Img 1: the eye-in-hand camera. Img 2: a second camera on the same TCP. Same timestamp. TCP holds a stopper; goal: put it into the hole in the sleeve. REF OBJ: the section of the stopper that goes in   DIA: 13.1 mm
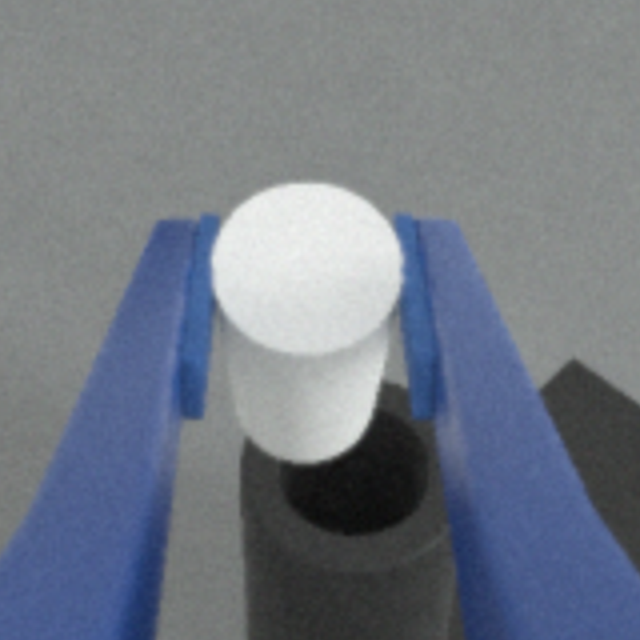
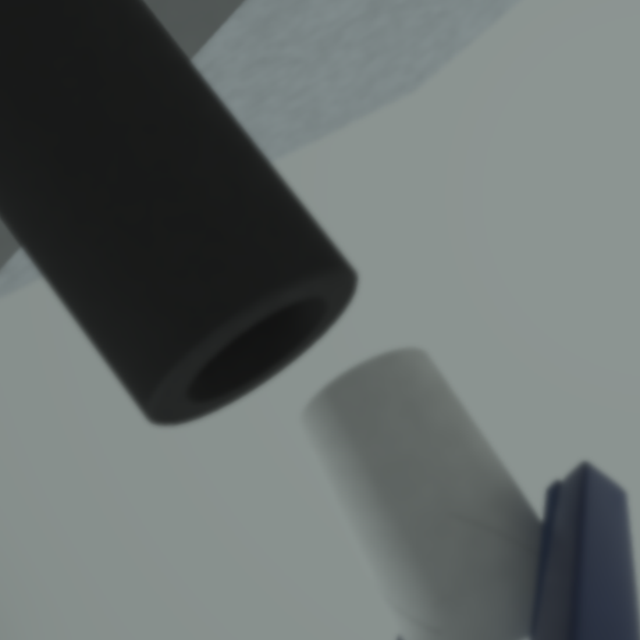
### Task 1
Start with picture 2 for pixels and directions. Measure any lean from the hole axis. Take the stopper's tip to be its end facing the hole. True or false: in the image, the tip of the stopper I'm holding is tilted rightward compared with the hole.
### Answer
True
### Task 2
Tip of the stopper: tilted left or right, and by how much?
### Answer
Right by 7°
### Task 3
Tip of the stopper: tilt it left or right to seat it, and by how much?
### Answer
Left by 7°
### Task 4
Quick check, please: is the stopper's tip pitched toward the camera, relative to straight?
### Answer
No
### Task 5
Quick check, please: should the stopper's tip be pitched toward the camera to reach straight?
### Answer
Yes
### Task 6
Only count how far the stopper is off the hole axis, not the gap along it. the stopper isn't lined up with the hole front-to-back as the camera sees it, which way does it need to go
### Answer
back, away from the camera
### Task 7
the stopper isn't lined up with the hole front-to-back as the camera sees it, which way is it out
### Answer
forward, toward the camera
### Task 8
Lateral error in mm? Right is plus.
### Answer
4.7 mm
